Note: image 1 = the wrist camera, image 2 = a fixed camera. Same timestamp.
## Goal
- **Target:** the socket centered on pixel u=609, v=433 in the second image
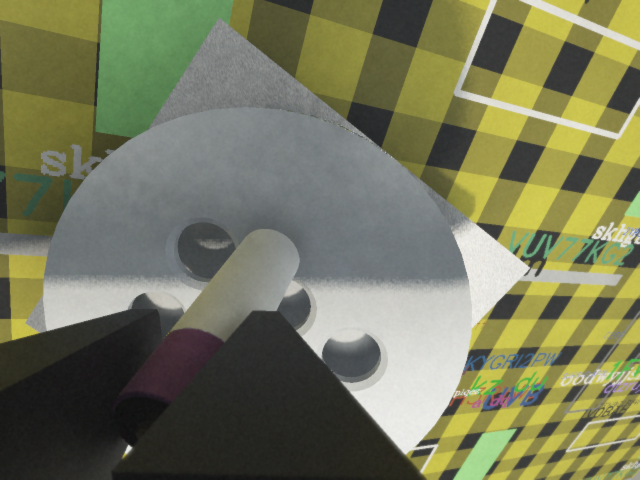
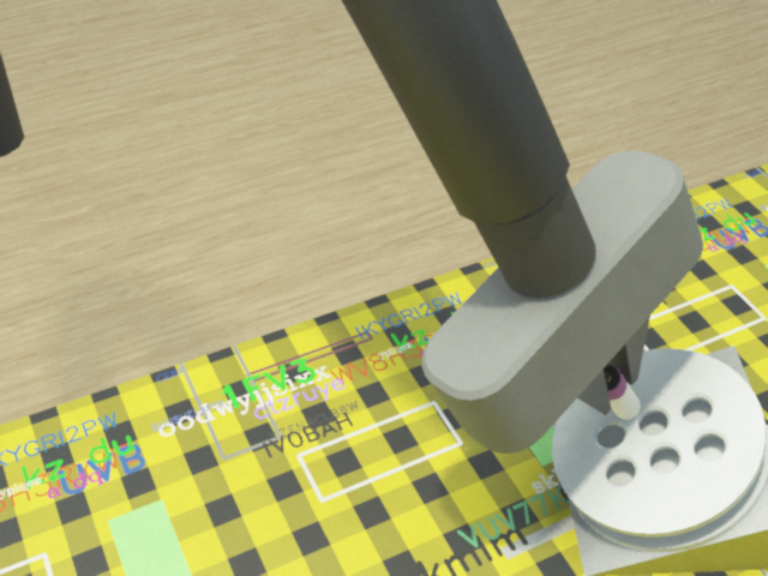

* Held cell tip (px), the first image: [270, 255]
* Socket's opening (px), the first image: [203, 254]
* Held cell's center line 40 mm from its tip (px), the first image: [190, 379]
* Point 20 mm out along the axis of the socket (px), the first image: [174, 285]
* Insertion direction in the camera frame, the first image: [0.03, -0.27, 0.96]
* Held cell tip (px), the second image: [626, 406]
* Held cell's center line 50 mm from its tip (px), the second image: [606, 378]
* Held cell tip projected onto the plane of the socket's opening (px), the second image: [628, 409]
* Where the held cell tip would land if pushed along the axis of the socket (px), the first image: [272, 251]
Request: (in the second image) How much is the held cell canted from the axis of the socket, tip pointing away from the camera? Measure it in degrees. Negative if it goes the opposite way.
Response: 15.5
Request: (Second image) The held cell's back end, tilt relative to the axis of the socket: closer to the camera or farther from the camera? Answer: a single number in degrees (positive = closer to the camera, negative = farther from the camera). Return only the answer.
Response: 15.5
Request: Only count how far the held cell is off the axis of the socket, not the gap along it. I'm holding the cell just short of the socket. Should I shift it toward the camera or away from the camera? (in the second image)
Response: I should shift it toward the camera.
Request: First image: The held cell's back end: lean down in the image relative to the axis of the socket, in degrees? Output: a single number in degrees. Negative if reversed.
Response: 11.7
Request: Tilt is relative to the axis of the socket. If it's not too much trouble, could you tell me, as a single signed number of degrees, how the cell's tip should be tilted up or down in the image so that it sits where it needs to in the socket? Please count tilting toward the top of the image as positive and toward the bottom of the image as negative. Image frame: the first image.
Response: -11.7°
